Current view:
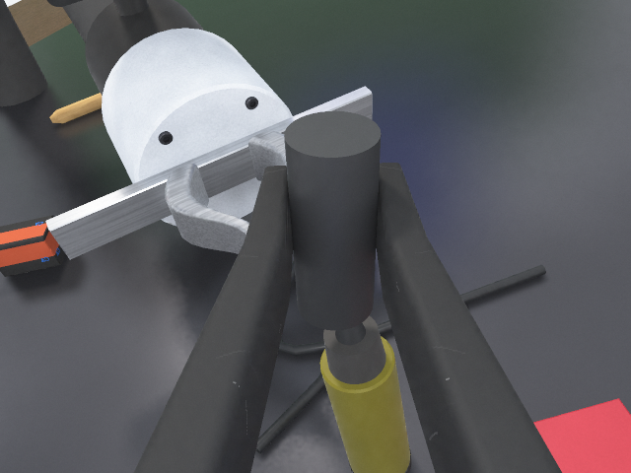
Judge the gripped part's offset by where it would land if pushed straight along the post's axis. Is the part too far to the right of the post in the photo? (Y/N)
N
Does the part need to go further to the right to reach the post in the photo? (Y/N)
Y
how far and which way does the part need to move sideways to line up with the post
2 mm right
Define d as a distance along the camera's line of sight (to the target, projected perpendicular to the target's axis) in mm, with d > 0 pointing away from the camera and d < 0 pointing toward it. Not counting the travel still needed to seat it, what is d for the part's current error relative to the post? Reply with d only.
1
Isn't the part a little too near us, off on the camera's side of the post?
No
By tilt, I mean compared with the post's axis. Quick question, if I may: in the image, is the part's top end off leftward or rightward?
It is off 9.1° rightward.
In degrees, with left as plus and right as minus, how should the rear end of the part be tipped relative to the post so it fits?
+9.1°
